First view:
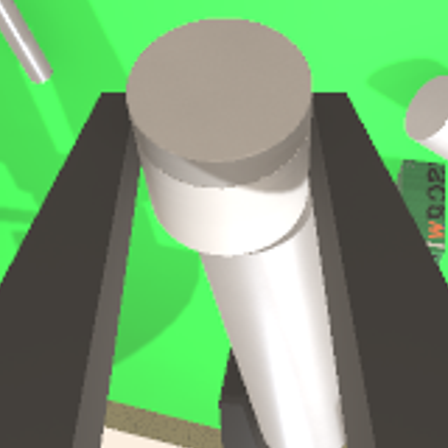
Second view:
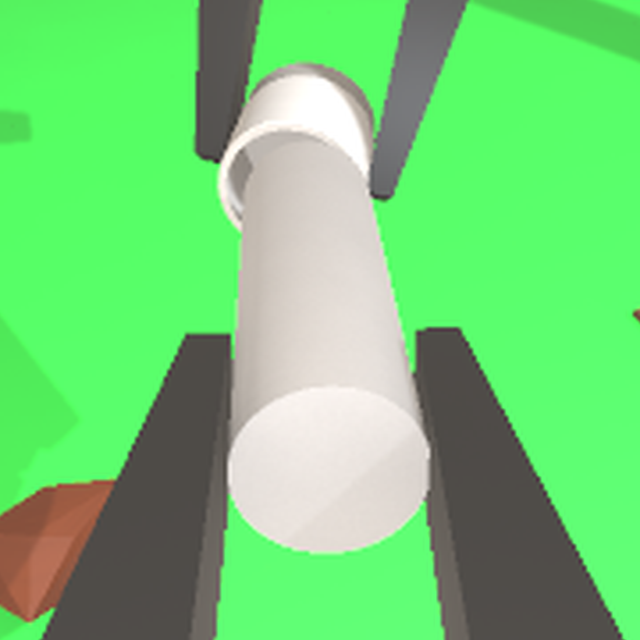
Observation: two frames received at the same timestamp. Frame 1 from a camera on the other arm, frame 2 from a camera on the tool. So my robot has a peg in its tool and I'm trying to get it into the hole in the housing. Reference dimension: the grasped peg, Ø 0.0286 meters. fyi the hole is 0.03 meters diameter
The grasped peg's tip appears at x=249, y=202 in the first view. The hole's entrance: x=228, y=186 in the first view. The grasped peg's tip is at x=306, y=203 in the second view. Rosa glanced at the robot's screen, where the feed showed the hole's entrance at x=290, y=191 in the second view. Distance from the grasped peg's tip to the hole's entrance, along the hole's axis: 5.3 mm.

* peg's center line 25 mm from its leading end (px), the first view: x=267, y=268
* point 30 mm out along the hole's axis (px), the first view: x=235, y=252
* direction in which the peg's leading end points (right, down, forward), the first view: [-0.19, -0.70, -0.69]
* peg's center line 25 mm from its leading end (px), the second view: x=310, y=247
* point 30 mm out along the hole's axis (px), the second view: x=270, y=260
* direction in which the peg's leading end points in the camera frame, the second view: [-0.04, -0.52, 0.85]
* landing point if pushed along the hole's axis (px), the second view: x=309, y=191
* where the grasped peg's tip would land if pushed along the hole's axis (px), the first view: x=248, y=189
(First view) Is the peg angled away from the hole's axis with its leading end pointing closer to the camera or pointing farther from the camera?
farther
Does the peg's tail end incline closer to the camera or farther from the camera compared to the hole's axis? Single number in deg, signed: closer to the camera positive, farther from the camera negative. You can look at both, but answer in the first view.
9.5
